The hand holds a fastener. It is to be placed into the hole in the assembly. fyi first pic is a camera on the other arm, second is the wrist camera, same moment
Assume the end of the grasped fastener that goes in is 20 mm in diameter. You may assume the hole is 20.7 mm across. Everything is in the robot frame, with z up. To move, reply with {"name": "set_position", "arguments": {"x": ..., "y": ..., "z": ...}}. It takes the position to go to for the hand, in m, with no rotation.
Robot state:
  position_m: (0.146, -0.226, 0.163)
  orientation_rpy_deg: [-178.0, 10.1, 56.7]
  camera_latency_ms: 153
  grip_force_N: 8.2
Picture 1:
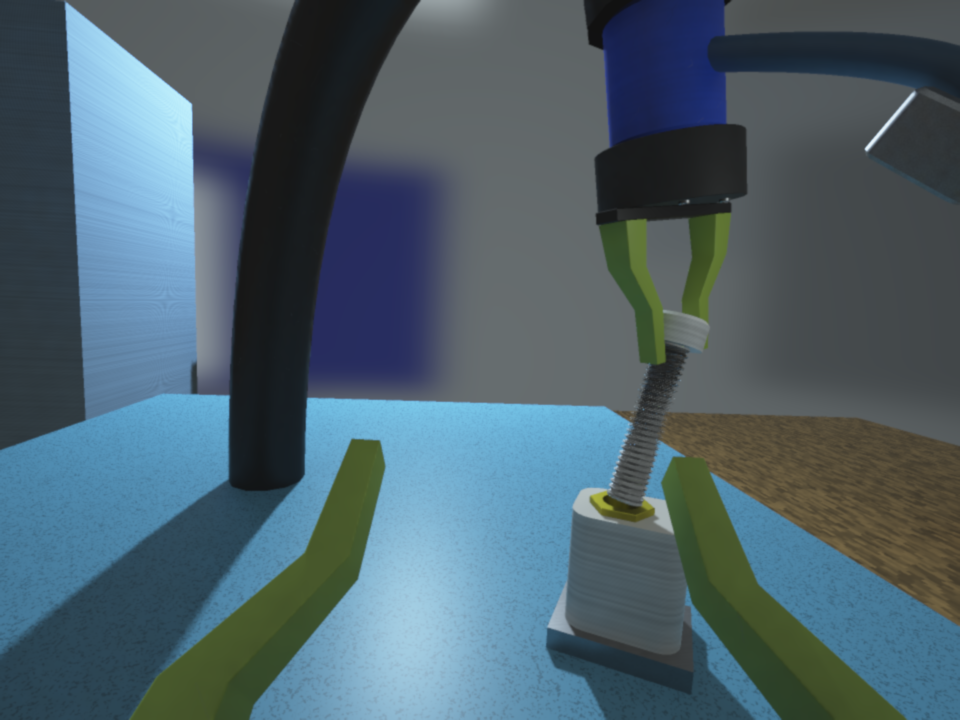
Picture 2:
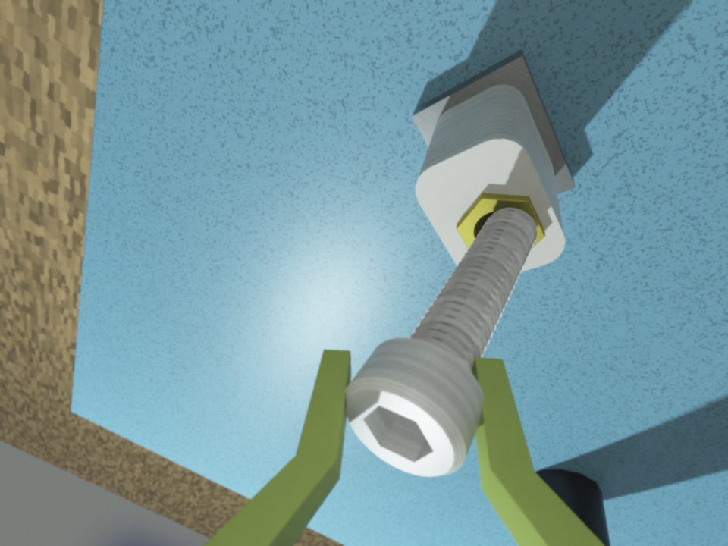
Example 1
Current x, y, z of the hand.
(0.146, -0.226, 0.163)

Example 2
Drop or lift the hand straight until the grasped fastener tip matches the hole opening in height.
{"name": "set_position", "arguments": {"x": 0.146, "y": -0.226, "z": 0.159}}
